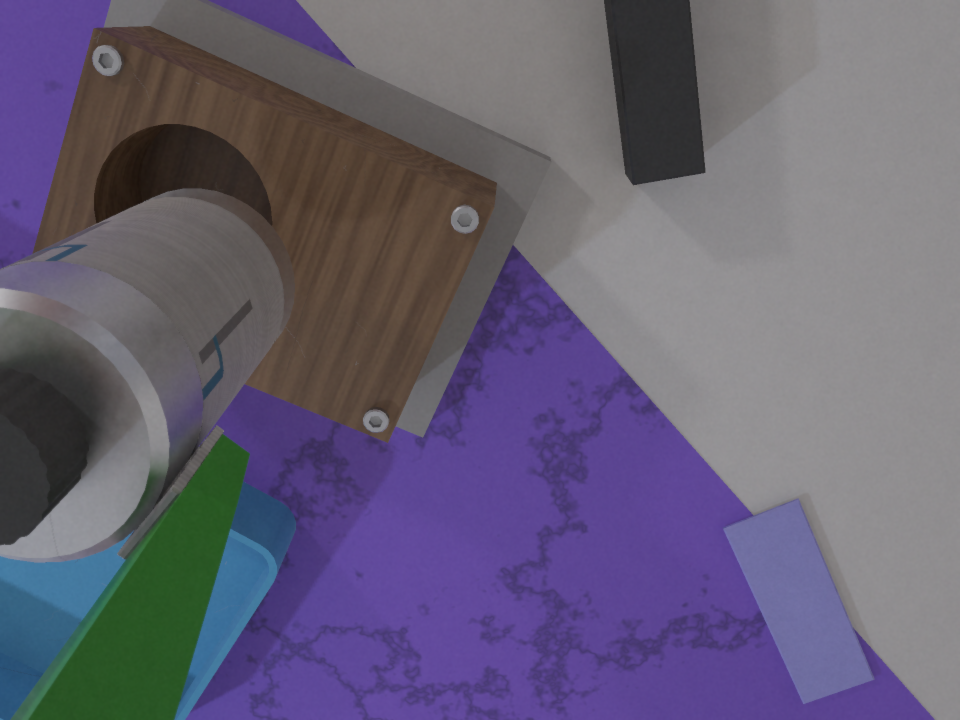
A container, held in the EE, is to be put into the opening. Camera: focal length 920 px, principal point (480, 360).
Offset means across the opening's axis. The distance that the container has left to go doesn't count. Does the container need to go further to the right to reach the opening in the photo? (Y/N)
N

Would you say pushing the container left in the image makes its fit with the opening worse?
No

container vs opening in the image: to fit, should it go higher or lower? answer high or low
high

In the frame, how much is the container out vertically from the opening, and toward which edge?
11 mm, toward the bottom edge
